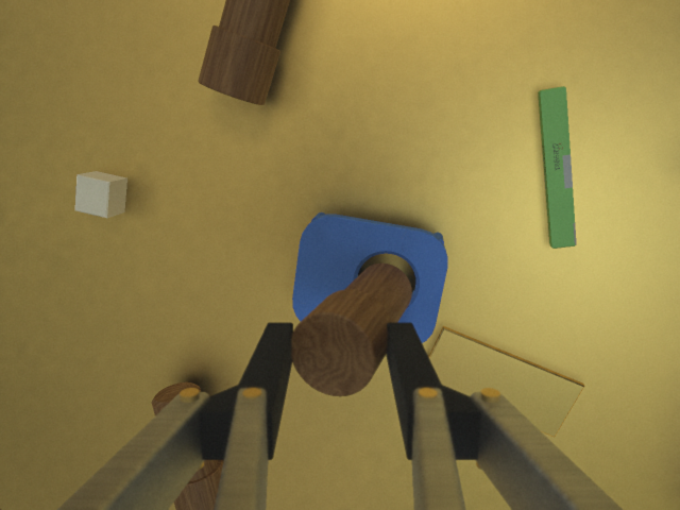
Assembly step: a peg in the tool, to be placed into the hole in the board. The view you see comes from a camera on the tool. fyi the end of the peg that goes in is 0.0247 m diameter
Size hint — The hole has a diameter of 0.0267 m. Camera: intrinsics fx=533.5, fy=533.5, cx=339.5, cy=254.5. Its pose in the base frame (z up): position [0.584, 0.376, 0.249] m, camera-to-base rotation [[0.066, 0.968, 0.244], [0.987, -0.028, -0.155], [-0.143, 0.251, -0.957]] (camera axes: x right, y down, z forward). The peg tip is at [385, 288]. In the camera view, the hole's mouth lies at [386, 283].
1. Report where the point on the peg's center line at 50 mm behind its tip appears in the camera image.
[349, 333]
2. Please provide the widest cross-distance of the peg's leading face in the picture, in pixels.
47 px
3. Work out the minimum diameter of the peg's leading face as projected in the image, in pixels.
43 px
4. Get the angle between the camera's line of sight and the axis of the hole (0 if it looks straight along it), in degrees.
17.9°
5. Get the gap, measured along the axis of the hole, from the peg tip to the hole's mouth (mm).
5.2 mm
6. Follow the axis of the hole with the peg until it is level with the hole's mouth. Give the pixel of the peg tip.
[385, 285]
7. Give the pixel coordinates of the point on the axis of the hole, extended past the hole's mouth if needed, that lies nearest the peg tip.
[385, 286]
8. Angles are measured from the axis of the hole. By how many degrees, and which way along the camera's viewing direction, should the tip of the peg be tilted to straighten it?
2.9° away from the camera
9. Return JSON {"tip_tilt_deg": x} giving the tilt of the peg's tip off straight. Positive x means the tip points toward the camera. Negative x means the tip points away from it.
{"tip_tilt_deg": 2.9}
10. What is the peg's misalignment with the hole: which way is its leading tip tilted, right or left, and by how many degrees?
Right, 10.8 degrees
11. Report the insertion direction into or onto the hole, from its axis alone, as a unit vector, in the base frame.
[0.00, 0.00, -1.00]
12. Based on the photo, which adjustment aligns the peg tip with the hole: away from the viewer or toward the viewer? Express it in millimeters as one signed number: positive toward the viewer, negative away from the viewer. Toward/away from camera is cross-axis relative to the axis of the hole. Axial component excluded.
1.0
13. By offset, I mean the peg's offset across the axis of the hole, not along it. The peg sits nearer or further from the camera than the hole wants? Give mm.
Further, 1.0 mm.
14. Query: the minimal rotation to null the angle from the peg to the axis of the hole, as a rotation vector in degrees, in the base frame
[-11, 0, 0]
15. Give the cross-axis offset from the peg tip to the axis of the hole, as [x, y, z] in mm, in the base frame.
[-1.0, 0.1, 0.0]
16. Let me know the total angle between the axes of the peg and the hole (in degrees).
11.2°
